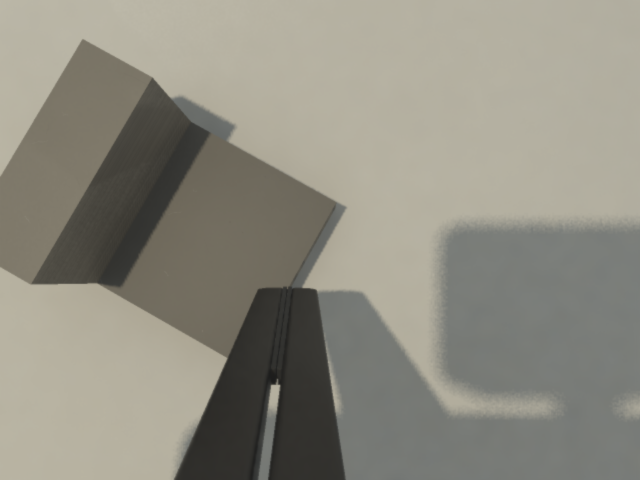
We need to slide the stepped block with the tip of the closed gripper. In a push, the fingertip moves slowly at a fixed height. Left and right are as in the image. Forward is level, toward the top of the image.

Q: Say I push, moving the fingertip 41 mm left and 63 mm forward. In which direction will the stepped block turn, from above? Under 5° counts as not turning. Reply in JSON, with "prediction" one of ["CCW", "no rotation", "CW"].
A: {"prediction": "CCW"}
